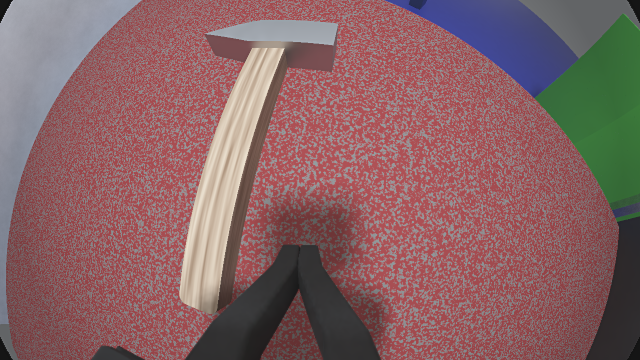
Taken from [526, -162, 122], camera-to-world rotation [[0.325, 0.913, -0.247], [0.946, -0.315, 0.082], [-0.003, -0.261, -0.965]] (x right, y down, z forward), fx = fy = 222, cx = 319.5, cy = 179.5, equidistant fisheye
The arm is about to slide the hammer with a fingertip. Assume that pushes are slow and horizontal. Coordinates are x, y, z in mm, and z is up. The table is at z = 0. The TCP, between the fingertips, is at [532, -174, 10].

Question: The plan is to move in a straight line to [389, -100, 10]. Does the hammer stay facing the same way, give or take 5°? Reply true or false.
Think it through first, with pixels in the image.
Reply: The push goes from [300, 259] to [337, 33].
In the image, it goes mostly up.
The center of mass is at [275, 51].
The push's line passes right of the center of mass.
Pushing up, right of the center of mass, turns it counterclockwise.
Answer: false
